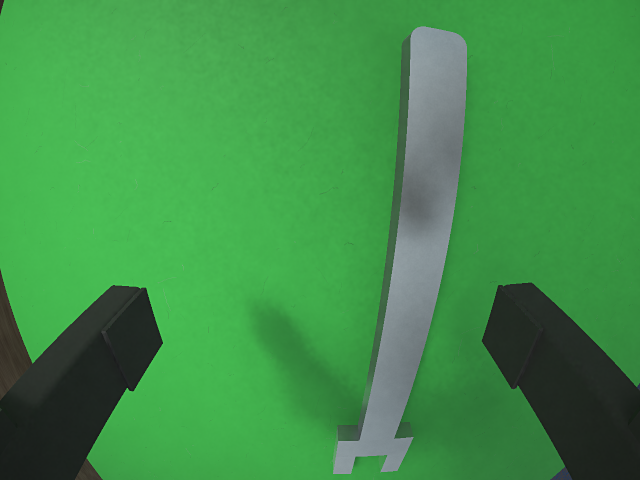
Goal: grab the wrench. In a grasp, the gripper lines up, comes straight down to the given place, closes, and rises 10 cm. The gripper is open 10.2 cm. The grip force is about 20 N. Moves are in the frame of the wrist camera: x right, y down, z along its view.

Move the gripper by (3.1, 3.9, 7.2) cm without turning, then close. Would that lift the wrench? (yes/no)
yes

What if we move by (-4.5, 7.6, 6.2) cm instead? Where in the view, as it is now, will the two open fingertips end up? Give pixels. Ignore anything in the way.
(158, 408) and (332, 424)

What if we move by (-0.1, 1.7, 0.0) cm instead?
(157, 367) and (479, 367)

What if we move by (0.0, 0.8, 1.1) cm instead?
(172, 332) and (471, 330)

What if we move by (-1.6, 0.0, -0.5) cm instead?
(107, 314) and (449, 322)

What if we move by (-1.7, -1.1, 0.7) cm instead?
(123, 276) and (431, 278)

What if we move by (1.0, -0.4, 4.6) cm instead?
(226, 284) and (456, 281)

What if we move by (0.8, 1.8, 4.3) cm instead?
(224, 334) and (452, 330)

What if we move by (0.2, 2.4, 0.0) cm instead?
(168, 387) and (484, 384)
